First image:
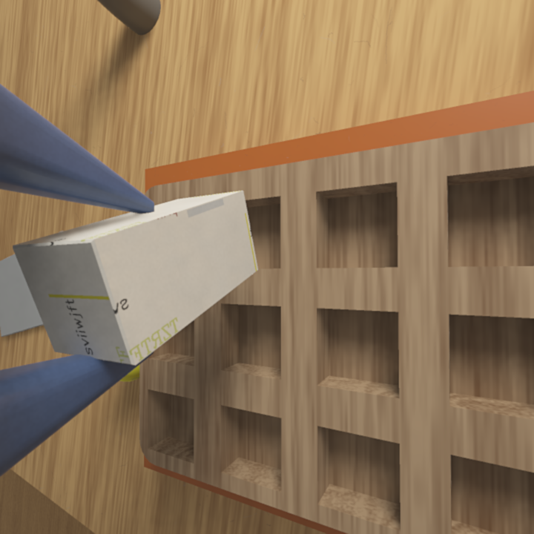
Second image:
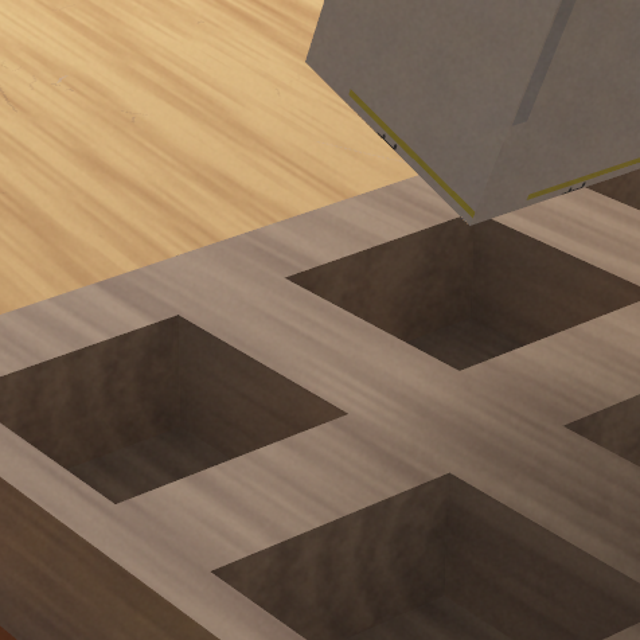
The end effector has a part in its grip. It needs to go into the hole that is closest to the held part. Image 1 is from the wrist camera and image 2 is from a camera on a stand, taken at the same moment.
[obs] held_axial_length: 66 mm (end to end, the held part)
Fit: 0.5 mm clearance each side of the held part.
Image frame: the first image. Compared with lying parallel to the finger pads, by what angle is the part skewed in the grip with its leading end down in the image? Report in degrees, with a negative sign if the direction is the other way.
-21
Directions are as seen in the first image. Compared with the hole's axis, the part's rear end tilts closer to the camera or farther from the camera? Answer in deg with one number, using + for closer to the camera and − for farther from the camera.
5
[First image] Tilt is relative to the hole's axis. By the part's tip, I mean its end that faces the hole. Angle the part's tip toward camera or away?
toward
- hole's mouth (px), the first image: (249, 234)
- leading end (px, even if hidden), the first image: (218, 233)
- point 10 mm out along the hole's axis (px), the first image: (237, 231)
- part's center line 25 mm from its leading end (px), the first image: (178, 252)
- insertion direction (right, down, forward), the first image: [0.47, 0.02, 0.88]
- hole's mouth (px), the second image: (467, 285)
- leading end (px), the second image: (484, 114)
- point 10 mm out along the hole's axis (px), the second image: (471, 211)
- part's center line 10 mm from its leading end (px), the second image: (510, 46)
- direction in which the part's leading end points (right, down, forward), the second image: [-0.15, 0.69, 0.71]
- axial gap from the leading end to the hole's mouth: 23.2 mm
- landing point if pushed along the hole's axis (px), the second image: (475, 292)
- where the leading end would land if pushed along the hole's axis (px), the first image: (248, 238)
